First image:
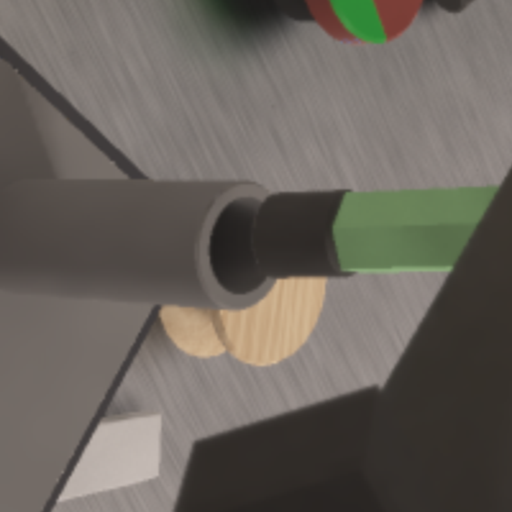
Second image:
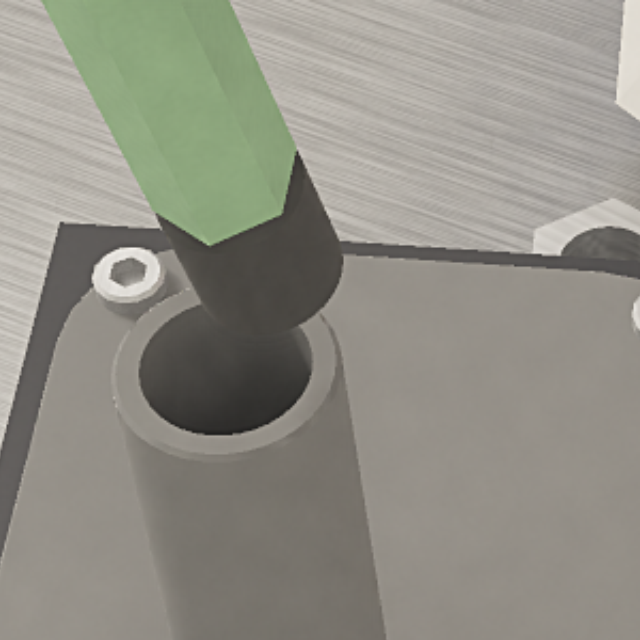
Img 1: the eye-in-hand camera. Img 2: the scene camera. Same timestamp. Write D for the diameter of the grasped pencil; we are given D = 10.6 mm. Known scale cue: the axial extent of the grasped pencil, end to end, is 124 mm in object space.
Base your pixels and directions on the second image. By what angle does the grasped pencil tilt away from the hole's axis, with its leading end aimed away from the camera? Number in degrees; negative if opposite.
5.7
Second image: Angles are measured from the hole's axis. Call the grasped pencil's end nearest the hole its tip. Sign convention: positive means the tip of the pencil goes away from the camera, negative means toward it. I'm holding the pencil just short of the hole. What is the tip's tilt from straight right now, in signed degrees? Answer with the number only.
5.7
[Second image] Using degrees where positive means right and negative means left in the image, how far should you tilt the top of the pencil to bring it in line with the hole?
9.8°
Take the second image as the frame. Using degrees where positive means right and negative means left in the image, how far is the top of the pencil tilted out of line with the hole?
-9.8°
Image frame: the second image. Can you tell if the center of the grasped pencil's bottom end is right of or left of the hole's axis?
Right
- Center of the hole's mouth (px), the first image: (244, 245)
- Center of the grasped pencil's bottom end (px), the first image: (270, 235)
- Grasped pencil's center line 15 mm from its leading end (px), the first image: (372, 232)
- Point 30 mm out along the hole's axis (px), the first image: (418, 252)
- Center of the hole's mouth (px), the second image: (225, 366)
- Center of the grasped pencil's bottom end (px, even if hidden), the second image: (273, 278)
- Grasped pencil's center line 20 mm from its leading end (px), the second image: (192, 114)
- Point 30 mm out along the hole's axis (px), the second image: (168, 76)
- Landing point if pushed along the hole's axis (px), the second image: (287, 359)
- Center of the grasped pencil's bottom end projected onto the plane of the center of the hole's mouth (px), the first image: (221, 233)
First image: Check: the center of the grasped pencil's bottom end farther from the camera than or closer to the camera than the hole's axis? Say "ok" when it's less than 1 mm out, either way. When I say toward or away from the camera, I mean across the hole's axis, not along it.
Closer
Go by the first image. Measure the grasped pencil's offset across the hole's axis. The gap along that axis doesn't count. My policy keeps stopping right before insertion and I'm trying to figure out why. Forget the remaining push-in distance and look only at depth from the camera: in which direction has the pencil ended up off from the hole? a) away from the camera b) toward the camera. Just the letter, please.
b
